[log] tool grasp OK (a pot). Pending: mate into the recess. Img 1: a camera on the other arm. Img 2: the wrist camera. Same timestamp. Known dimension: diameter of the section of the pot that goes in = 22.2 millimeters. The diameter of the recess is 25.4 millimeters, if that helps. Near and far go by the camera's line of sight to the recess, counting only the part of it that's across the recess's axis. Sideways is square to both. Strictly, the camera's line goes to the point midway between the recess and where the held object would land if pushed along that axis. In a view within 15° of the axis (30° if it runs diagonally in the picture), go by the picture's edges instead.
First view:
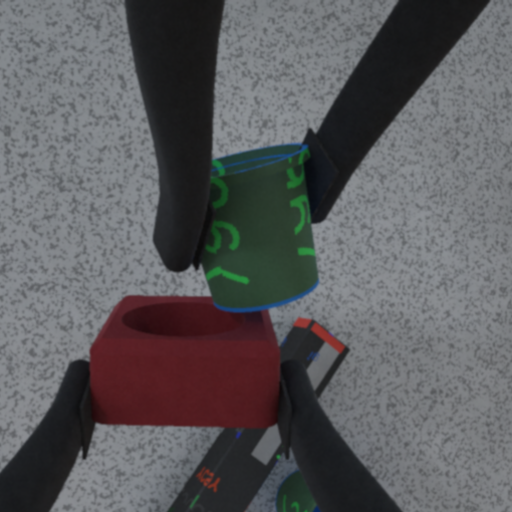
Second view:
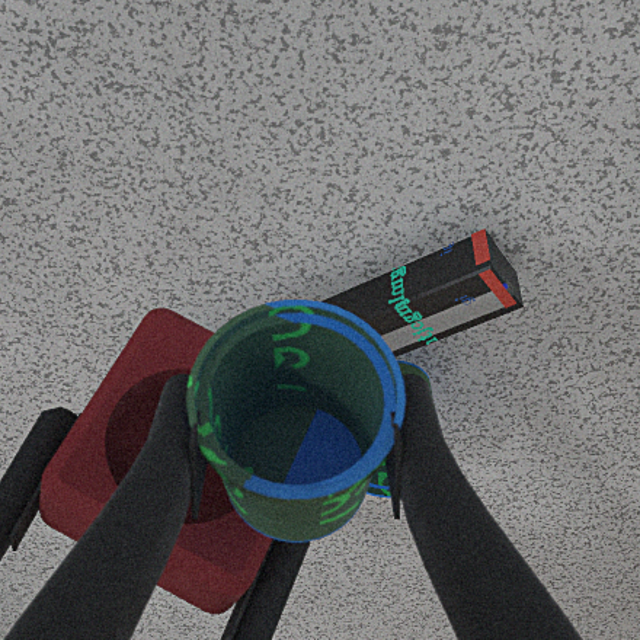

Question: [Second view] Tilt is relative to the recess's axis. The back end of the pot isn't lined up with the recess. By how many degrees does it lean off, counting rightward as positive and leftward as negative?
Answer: -13.8°
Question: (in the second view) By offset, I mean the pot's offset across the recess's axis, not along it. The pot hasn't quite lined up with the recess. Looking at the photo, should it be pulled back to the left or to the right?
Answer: It should be pulled back to the left.
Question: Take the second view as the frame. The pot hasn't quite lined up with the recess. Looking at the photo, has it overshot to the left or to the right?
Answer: It has overshot to the right.
